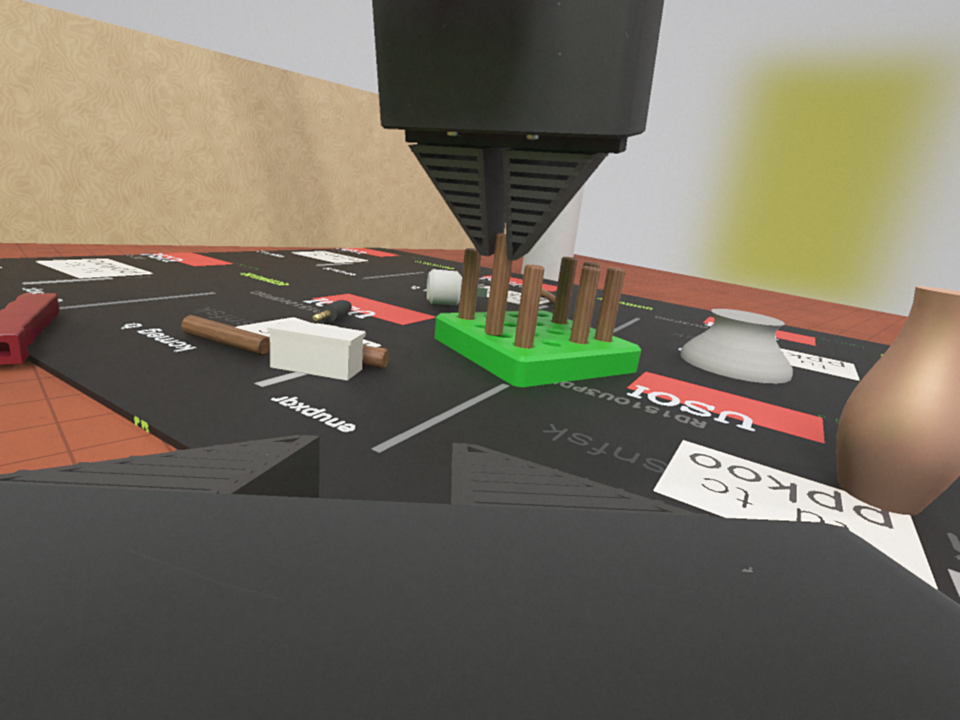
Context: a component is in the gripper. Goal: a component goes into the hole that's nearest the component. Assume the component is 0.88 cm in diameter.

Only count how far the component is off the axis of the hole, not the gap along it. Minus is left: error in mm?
-4.4 mm
